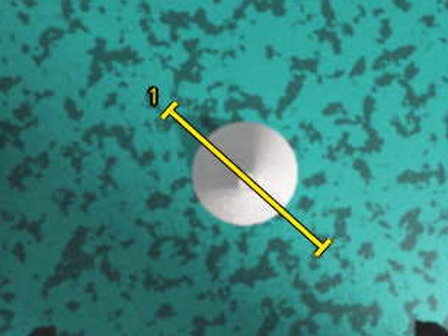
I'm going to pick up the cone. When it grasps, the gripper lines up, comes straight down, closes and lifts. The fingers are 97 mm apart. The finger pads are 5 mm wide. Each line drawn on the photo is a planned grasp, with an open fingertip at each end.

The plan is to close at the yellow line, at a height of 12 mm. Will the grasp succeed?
No
